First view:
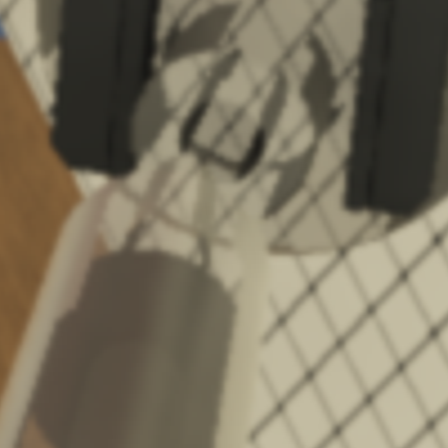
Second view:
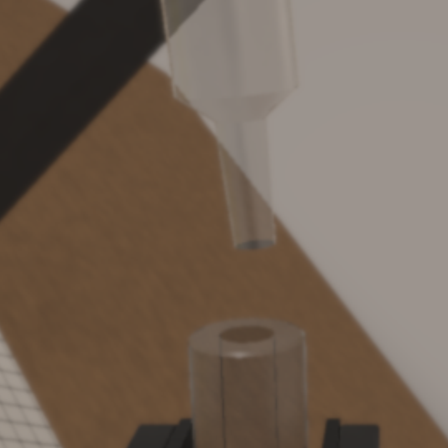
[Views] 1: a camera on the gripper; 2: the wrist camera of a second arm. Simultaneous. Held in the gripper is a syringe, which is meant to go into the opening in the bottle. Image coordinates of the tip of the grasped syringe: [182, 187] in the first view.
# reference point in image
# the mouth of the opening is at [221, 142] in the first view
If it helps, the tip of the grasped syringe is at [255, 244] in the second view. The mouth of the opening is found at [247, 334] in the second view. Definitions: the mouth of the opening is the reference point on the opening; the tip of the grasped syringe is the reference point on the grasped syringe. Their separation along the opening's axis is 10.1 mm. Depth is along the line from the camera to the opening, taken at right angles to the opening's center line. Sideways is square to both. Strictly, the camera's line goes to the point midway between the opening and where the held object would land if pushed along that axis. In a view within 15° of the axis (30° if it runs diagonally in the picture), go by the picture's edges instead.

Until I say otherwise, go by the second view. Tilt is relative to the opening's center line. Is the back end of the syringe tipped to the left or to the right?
left
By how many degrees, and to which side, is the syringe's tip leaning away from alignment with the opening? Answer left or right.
5 degrees, right
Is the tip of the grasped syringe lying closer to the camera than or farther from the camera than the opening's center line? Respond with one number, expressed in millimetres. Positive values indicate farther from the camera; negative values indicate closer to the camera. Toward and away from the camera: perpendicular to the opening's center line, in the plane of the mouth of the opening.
0
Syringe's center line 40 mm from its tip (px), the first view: [126, 421]
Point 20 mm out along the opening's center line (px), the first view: [177, 235]
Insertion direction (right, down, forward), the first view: [0.08, -0.30, 0.95]
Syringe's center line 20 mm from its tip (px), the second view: [233, 58]
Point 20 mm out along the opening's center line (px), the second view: [240, 154]
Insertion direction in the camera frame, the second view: [0.00, 0.97, 0.23]
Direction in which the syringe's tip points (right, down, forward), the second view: [0.08, 0.97, 0.24]
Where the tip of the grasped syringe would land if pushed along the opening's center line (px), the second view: [258, 333]
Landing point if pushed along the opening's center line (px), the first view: [205, 142]
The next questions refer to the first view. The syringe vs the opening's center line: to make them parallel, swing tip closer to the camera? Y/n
Yes
